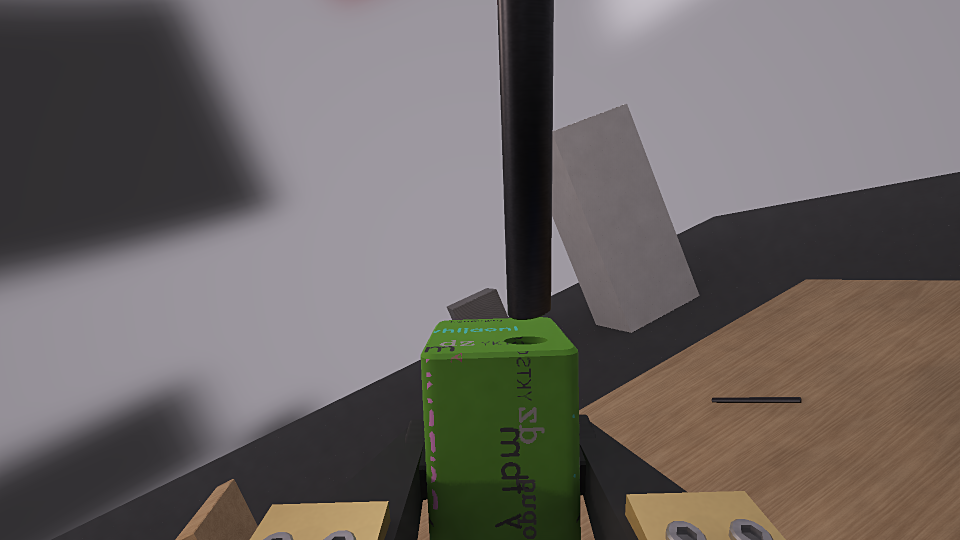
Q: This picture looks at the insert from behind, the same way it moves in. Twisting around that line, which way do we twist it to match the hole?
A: Clockwise.
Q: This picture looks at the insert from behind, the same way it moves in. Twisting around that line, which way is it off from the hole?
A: Counterclockwise.
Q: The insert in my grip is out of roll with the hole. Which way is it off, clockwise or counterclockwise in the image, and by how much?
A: Counterclockwise, by 25°.
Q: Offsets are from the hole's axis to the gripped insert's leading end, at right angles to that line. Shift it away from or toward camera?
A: Away
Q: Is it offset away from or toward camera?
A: Toward
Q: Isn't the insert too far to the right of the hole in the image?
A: Yes
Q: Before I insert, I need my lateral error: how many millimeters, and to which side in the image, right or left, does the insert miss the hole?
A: 0.8 mm, right
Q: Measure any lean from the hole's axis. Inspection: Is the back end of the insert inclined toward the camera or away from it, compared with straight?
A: The back end is inclined 15° toward the camera.
